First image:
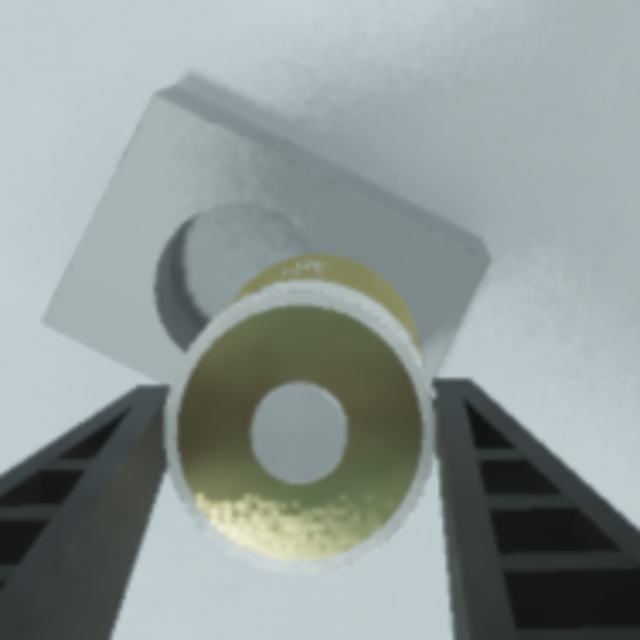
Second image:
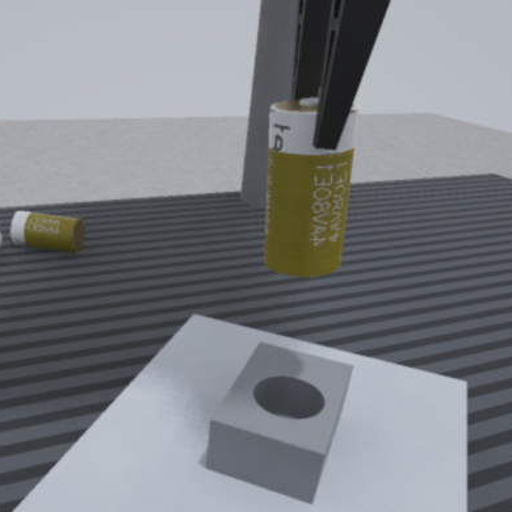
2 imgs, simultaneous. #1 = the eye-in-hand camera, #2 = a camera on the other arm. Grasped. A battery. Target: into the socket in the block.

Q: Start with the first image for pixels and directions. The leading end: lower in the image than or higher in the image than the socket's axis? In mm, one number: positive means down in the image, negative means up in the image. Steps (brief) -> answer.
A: Leading end at [318, 358], socket at [238, 287]
Gap along the axis ≈ 47.3 mm
Pushed straight in, it lands at [331, 289]
Its miss has a component of 1.6 px down in the image
Scale that way ≈ 6.46 px/mm
Offset = 1.6 / 6.46 = 0.2 mm
=> +0.2
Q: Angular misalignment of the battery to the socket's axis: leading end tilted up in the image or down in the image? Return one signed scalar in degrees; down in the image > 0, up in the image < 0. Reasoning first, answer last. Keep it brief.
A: Leading end at [318, 358]
50 mm back along its center line: [299, 431]
If it were straight, that would be at [295, 479]
The difference has a component of 47.6 px up in the image
At about 10.78 px/mm, that's 47.6 / 10.78 = 4.4 mm
Its tail end leans asin(4.4 / 50) = 5° that way, so its leading end points down in the image
=> +5
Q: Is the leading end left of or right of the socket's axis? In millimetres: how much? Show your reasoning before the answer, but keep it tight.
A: Leading end at [318, 358], socket at [238, 287]
Gap along the axis ≈ 47.3 mm
Pushed straight in, it lands at [331, 289]
Its miss has a component of 92.7 px right
Scale that way ≈ 6.38 px/mm
Offset = 92.7 / 6.38 = 14.5 mm
=> Right, 14.5 mm
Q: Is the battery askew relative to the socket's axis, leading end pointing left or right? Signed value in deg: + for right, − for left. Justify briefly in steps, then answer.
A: Leading end at [318, 358]
50 mm back along its center line: [299, 431]
If it were straight, that would be at [295, 479]
The difference has a component of 3.8 px right
At about 10.59 px/mm, that's 3.8 / 10.59 = 0.4 mm
Its tail end leans asin(0.4 / 50) = 0° that way
=> 0
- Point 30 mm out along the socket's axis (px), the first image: [217, 327]
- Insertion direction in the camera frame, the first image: [0.02, 0.05, 1.00]
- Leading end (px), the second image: [301, 262]
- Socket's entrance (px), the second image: [288, 396]
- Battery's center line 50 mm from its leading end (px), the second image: [314, 104]
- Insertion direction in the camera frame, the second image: [-0.05, 0.83, 0.55]
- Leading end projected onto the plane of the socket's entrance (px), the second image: [281, 374]
